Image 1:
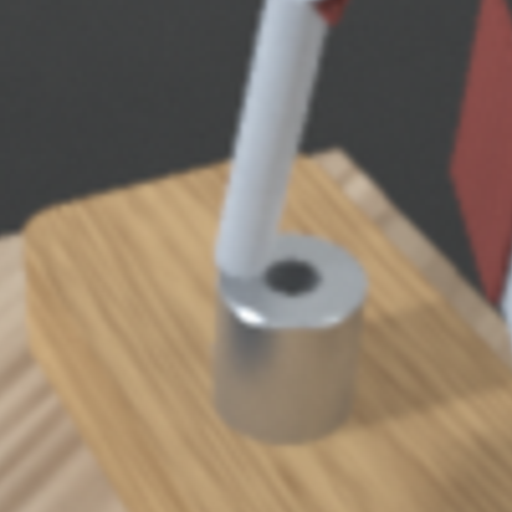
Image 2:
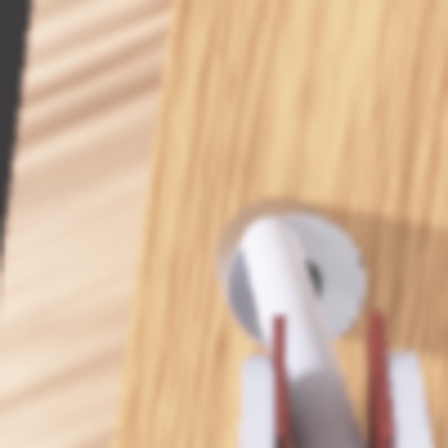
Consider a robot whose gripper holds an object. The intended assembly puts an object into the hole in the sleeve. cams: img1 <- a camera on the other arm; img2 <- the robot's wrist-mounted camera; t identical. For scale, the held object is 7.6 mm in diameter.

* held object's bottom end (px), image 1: (241, 257)
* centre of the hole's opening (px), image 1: (292, 277)
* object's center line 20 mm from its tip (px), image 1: (265, 153)
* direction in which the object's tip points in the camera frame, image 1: [-0.08, 0.77, 0.63]
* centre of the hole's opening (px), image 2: (296, 285)
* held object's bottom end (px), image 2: (270, 242)
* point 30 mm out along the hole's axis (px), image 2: (326, 329)
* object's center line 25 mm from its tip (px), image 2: (290, 312)
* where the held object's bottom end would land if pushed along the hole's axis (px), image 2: (269, 241)
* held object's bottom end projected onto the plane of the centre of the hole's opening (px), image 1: (241, 262)

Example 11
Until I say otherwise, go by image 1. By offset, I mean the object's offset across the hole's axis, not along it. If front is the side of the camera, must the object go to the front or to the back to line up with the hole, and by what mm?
To the front, 2.6 mm.

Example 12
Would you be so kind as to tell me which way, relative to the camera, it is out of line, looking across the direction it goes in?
Away from the camera

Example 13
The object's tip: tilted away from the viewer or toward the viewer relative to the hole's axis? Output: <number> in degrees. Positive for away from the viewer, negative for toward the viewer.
9

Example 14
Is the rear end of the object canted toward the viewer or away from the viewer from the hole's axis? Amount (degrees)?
toward, 9 deg

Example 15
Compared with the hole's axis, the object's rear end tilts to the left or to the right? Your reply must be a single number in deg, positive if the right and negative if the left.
7

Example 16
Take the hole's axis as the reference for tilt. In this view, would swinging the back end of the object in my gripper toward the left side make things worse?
No

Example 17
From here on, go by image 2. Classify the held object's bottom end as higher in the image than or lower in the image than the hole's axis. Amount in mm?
higher, 6.5 mm

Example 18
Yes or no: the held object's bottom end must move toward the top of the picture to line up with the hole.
no
